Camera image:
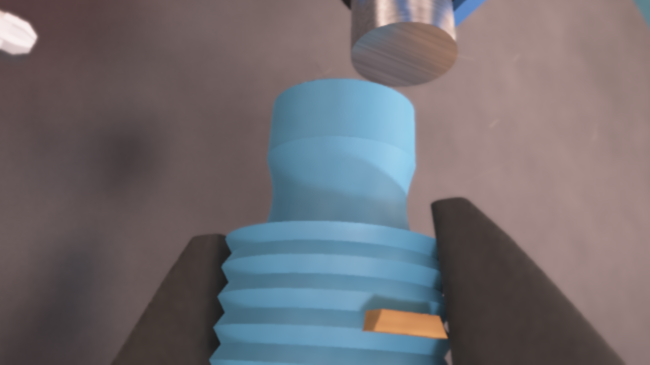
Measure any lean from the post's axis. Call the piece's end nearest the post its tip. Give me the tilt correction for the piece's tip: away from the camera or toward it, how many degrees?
Away from the camera, 6°
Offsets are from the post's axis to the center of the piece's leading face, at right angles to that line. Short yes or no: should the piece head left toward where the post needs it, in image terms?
No
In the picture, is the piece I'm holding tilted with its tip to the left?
No
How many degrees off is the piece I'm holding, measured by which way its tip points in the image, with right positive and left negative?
2°
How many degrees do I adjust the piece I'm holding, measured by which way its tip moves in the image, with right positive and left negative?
-2°
